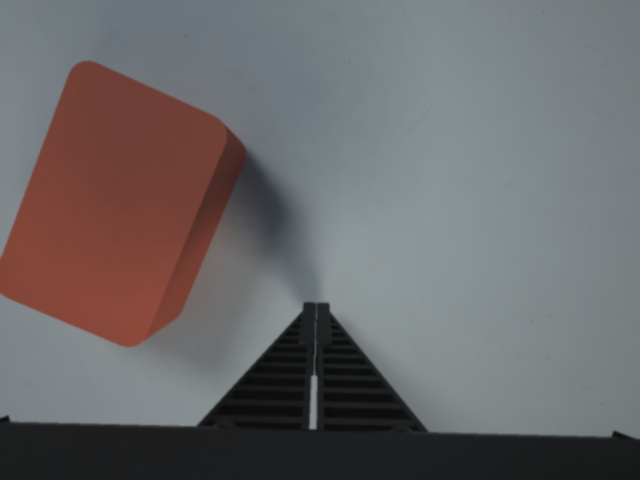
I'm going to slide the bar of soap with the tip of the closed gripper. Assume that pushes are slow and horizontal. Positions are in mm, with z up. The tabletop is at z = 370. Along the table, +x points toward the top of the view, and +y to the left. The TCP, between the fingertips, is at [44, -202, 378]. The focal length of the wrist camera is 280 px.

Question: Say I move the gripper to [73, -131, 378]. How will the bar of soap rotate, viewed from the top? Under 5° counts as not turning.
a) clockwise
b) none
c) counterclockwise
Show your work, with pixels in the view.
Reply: The push goes from [316, 315] to [155, 252].
In the view, it goes mostly left.
The center of mass is at [133, 210]. Projected to the push's height, it's at [142, 210].
The push's line passes below the center of mass.
Pushing left, below the center of mass, turns it clockwise.
Answer: a

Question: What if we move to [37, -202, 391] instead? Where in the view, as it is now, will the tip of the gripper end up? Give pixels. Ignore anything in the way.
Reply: [315, 343]

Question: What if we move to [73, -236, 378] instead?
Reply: [392, 251]
